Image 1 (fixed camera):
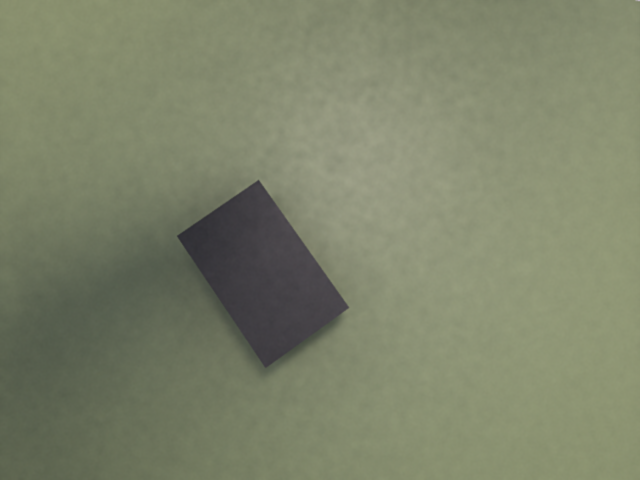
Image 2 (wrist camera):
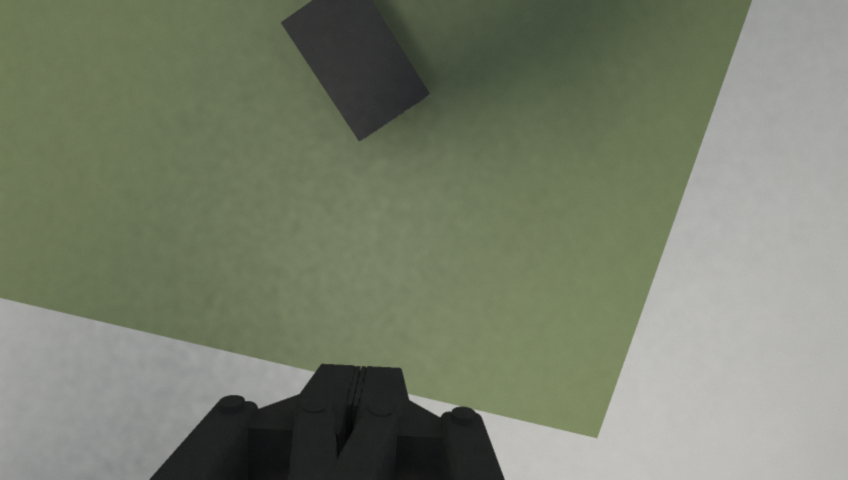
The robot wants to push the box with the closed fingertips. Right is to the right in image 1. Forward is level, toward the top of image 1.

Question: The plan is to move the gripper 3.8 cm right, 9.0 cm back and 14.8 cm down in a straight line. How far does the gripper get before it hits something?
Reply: All the way
